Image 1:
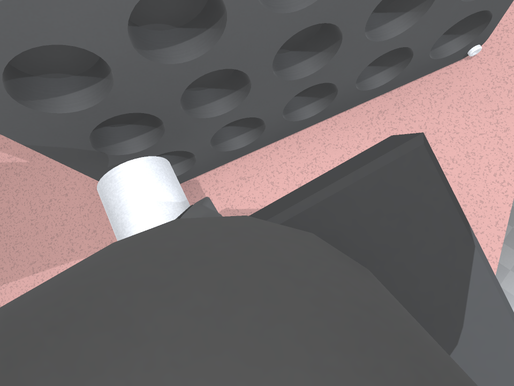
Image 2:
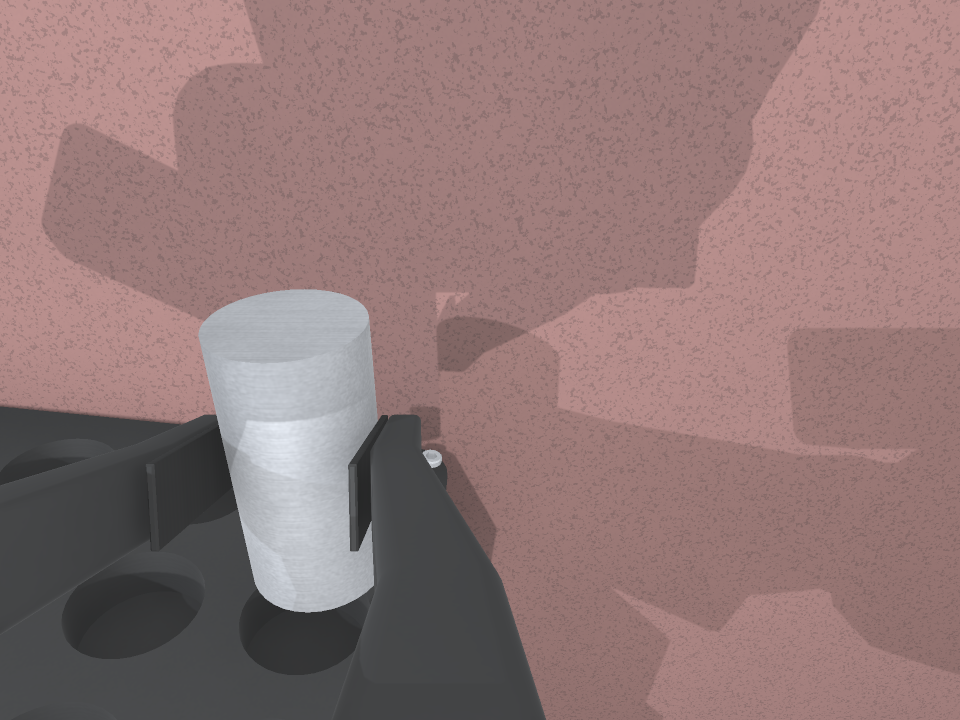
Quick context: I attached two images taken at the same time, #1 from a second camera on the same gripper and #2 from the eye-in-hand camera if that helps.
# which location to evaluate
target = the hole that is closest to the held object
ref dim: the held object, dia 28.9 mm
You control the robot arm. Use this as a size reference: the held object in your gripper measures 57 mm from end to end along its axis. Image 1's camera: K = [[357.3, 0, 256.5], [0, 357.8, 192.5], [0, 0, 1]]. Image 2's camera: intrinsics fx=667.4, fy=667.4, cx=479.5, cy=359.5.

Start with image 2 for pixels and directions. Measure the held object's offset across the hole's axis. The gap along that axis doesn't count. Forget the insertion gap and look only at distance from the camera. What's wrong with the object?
Too far from the camera.
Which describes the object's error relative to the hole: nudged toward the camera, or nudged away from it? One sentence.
It's nudged away from the camera.
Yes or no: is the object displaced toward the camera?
No
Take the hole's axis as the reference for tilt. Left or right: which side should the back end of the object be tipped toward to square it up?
Right
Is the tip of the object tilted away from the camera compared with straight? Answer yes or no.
no
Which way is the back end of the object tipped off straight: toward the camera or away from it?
The back end is tipped away from the camera.
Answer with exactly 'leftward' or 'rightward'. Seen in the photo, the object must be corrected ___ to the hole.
leftward
